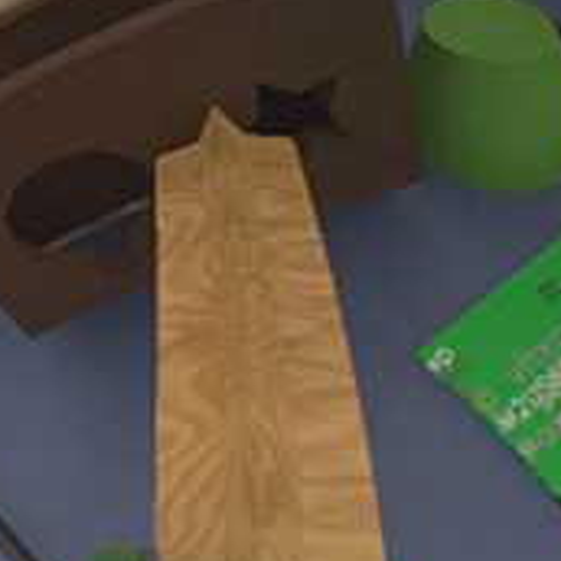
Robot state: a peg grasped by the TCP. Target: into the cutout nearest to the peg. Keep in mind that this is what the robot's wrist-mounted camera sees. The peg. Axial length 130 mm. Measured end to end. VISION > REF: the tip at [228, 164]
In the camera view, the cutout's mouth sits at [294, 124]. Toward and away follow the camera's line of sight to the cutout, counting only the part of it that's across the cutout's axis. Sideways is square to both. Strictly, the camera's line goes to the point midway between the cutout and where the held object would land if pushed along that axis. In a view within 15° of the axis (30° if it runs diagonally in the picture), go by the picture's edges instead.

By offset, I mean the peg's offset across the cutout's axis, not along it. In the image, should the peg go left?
No
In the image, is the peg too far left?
Yes
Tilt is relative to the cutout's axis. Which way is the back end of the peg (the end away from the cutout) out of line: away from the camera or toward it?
Toward it
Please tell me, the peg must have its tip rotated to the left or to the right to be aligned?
To the left.
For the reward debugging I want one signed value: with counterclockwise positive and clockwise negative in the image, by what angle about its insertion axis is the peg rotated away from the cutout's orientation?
-26°
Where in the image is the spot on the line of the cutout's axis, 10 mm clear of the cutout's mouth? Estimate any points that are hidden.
[311, 147]
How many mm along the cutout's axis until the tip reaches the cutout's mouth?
6 mm
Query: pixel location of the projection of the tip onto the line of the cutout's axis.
[303, 137]
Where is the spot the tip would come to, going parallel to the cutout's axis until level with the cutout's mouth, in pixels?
[220, 152]
